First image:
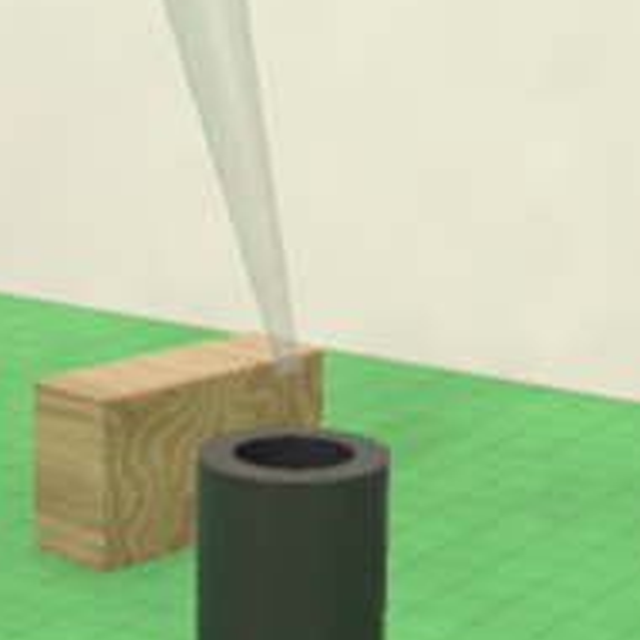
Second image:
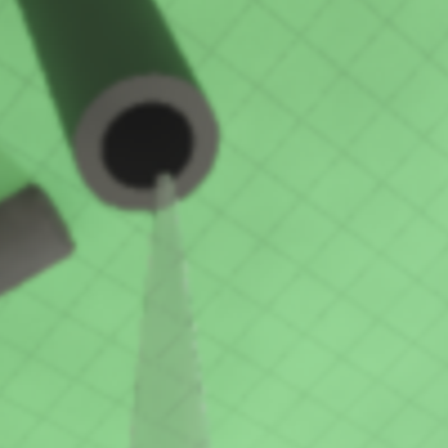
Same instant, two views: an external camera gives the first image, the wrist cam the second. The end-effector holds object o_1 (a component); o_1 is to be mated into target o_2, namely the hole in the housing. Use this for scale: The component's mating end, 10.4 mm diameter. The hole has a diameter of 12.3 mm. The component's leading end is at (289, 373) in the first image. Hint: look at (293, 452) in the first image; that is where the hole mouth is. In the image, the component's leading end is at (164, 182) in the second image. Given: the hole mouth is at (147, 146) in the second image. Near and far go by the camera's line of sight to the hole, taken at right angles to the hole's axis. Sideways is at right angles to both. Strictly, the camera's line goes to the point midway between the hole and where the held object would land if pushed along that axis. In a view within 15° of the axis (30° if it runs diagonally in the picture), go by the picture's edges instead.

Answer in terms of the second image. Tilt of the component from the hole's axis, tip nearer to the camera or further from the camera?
Nearer
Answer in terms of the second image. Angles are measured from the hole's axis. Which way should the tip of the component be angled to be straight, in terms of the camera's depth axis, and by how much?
Away from the camera, 7°
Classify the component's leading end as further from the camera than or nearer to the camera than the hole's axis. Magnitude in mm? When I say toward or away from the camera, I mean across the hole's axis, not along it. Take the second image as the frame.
Further, 0.7 mm
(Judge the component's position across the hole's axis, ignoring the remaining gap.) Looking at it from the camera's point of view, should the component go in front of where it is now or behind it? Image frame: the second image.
front
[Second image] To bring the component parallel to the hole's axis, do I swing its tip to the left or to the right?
Left
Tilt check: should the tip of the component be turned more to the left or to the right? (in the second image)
left
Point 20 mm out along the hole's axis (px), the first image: (297, 252)
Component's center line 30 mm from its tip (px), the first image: (221, 67)
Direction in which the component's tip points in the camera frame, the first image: [0.22, 0.97, 0.11]
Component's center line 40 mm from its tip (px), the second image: (169, 437)
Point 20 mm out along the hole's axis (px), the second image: (183, 227)
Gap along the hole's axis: 8.2 mm
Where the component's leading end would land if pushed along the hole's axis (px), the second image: (150, 150)
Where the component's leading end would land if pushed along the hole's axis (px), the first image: (288, 453)
